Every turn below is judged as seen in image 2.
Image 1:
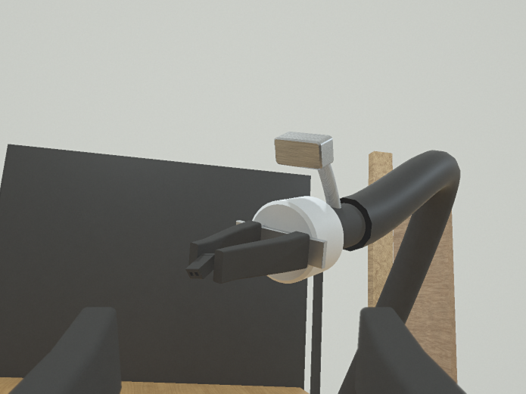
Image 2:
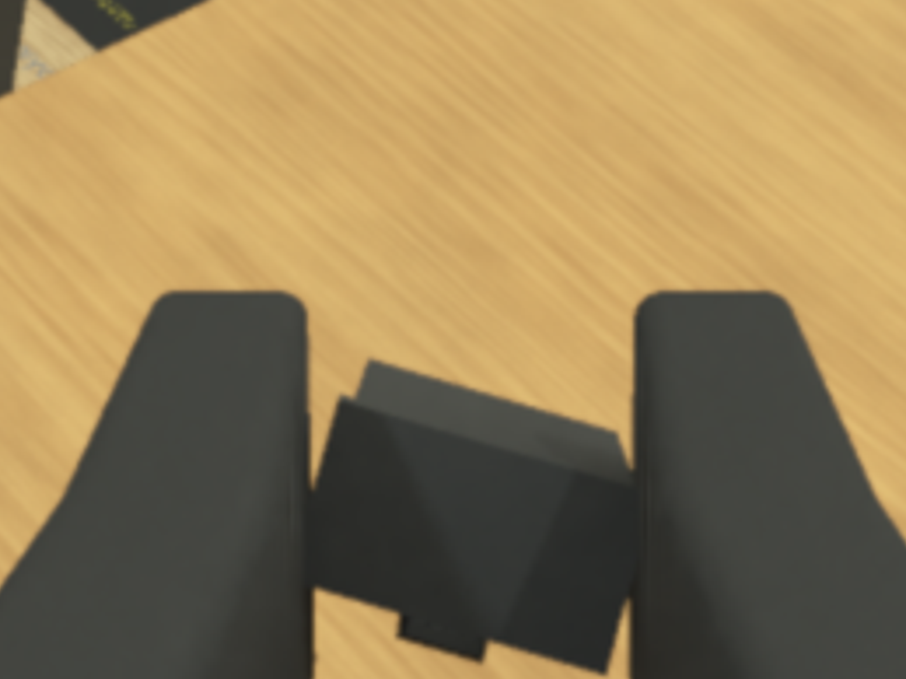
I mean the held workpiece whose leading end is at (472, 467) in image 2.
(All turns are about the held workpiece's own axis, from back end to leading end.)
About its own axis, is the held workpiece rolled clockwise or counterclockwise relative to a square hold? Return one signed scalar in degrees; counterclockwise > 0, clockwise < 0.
-16.0
